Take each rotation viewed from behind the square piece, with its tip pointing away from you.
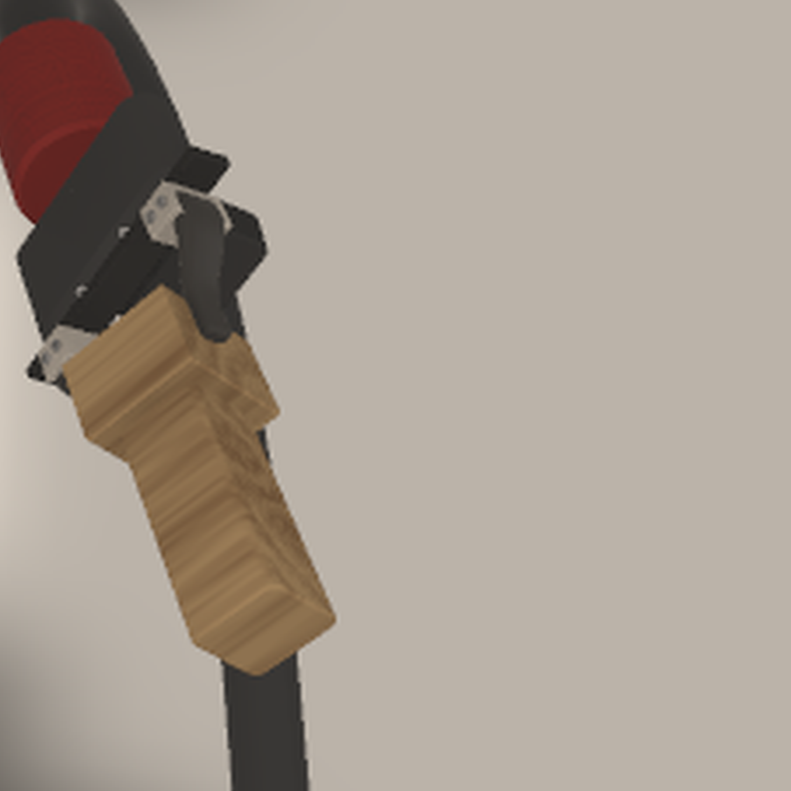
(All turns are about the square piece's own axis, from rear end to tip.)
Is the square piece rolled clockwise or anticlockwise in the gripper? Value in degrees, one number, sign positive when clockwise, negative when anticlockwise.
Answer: -16.2
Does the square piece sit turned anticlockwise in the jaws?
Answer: yes
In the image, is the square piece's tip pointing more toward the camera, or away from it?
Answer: toward
